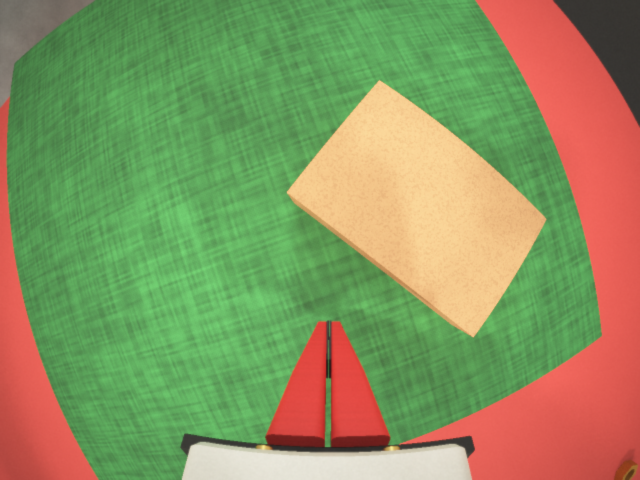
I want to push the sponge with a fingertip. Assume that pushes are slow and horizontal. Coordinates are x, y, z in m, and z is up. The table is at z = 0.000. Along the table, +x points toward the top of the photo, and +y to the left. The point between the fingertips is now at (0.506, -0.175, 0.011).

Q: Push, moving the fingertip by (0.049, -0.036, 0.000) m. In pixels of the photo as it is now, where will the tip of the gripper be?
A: (415, 213)

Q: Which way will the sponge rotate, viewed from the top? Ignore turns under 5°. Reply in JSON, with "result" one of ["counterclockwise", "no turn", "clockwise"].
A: {"result": "no turn"}

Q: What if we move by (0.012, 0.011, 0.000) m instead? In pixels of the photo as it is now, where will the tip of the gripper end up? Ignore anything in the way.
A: (302, 302)

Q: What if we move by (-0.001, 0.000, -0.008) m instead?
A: (329, 328)

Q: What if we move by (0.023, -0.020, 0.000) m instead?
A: (377, 275)

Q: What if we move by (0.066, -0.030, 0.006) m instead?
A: (403, 167)
